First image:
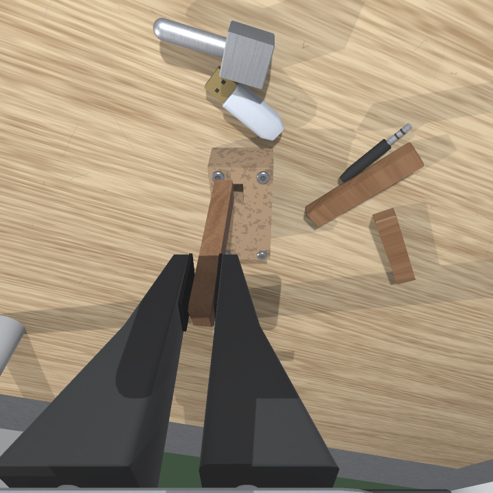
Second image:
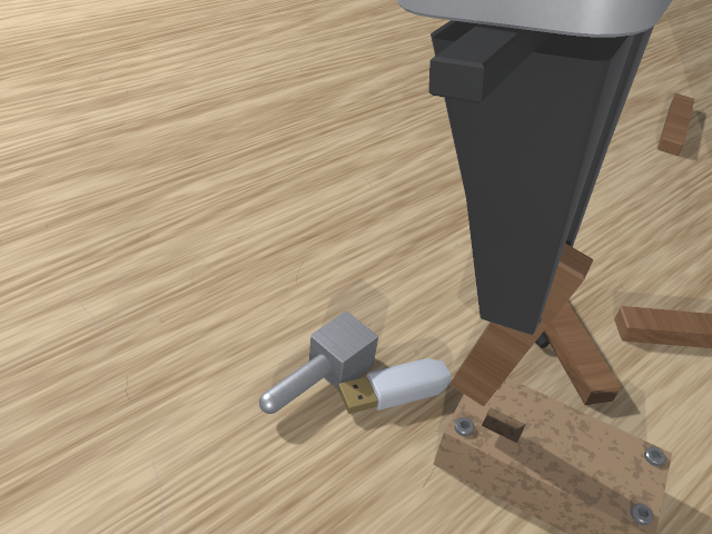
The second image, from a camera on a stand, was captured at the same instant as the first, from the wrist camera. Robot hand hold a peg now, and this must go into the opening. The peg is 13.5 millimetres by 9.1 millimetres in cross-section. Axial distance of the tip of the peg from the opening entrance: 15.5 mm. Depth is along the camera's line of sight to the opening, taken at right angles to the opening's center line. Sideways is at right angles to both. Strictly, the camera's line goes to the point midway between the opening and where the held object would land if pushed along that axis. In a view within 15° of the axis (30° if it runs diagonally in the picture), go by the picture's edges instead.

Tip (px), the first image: (224, 188)
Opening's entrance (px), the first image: (235, 193)
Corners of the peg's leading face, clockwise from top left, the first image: (216, 179), (231, 180), (232, 196), (218, 195)
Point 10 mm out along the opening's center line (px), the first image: (234, 204)
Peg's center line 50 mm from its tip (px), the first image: (209, 272)
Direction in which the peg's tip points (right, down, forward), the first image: [0.10, -0.82, 0.56]
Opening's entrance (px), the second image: (503, 425)
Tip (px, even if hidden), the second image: (470, 387)
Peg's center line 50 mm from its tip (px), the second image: (531, 303)
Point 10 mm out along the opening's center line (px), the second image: (510, 408)
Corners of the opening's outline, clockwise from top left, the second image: (490, 407), (525, 424), (517, 443), (481, 425)
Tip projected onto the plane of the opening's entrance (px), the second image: (461, 413)
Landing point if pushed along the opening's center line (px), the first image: (227, 171)
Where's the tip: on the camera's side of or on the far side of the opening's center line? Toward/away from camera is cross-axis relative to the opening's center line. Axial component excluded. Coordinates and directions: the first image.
Camera's side
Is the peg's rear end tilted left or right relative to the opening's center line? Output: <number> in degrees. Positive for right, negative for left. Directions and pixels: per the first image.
-1
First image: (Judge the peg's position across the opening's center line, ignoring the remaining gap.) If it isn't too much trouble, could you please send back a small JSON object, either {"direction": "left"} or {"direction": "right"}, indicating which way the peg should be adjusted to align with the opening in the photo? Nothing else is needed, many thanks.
{"direction": "right"}
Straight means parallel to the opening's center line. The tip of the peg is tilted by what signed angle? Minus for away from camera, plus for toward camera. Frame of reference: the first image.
+11°
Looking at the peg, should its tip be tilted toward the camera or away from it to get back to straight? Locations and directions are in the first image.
away
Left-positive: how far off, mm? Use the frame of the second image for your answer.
15.1 mm
